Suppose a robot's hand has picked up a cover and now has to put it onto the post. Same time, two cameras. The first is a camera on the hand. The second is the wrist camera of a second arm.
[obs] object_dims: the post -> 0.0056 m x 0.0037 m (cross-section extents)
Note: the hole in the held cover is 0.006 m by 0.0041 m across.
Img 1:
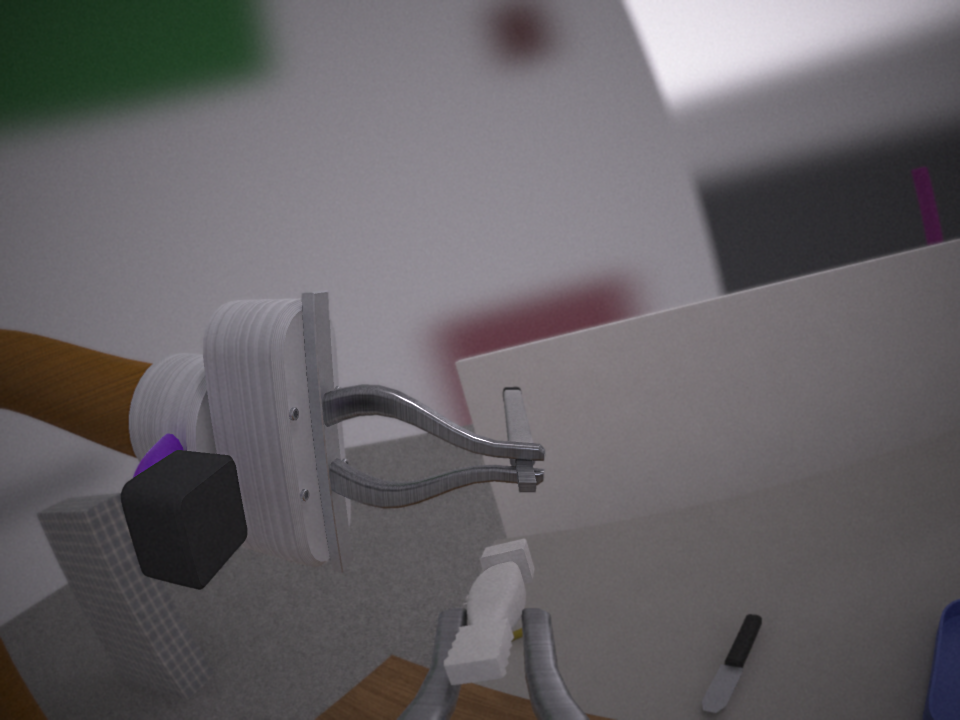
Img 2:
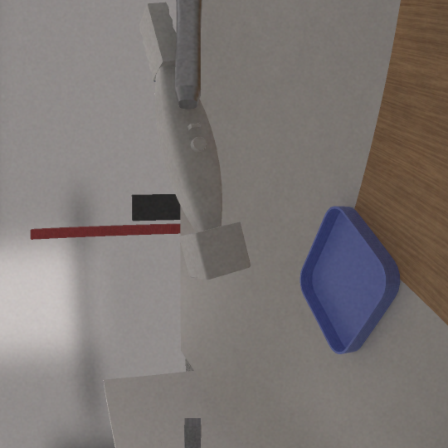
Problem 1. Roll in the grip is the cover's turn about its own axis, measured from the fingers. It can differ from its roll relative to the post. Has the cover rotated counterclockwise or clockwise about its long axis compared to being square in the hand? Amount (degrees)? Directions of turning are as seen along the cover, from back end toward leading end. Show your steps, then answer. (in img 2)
Across its leading end, its midline runs from (197, 279) to (240, 266)
Square in the fingers, that would run from (196, 278) to (242, 266)
So it's rolled about 16° counterclockwise
Answer: counterclockwise, 16°
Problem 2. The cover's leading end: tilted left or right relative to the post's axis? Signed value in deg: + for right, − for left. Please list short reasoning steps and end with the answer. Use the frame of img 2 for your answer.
Leading end at (219, 272)
50 mm back along its center line: (159, 42)
If it were straight, that would be at (218, 51)
The difference has a component of 57.1 px left
At about 4.61 px/mm, that's 57.1 / 4.61 = 12.4 mm
Its back end leans asin(12.4 / 50) = 14° that way, so its leading end points right
Answer: 14
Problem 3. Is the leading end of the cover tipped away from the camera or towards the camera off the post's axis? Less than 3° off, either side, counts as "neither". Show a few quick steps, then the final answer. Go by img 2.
If it were straight, the cover would be seen about 92° from end-on
It's seen about 83° from end-on
Its back end leans 92 - 83 = 9° towards the camera, so its leading end points away from the camera
Answer: away
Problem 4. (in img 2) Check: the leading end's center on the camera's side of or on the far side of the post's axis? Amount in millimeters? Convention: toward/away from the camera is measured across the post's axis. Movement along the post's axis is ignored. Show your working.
Img 2: leading end at (219, 272), post at (192, 422)
Img 1: leading end at (509, 558), post at (527, 487)
Let g be the gap along the axis, d the offset away from img 2's camera, and s the offset to the right in img 2
s ≈ 5.4 mm
In img 2 it looks 29.2 mm out along the axis: 0.95 g + 0.32 d - 0.01 s = 29.2
In img 1 it looks -7.8 mm across the axis (right is positive): 0.98 d - 0.2 s = -7.8
Solving: g = 33.1 mm, d = -6.9 mm
Answer: camera's side, 6.9 mm
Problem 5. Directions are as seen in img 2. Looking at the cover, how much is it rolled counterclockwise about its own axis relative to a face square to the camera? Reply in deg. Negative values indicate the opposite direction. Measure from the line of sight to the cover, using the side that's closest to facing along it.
20
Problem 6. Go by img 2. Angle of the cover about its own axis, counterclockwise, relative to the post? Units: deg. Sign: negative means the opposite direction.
17
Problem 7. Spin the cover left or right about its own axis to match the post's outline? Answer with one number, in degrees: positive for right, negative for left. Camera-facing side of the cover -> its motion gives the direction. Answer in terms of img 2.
-17
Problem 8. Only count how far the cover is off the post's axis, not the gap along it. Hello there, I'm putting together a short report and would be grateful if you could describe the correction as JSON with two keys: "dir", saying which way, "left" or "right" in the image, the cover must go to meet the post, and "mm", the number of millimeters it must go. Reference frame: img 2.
{"dir": "left", "mm": 5.4}
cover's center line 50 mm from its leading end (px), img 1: (480, 650)
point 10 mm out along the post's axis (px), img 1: (530, 501)
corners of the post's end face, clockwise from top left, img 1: (519, 482), (536, 482), (536, 492), (518, 492)
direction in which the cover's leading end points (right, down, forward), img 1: [0.16, 0.05, 0.99]
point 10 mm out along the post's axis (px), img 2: (192, 379)
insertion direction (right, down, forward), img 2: [-0.01, 1.00, -0.03]
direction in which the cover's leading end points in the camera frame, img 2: [0.24, 0.96, 0.12]
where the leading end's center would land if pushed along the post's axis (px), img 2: (217, 432)
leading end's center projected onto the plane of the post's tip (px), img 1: (505, 501)
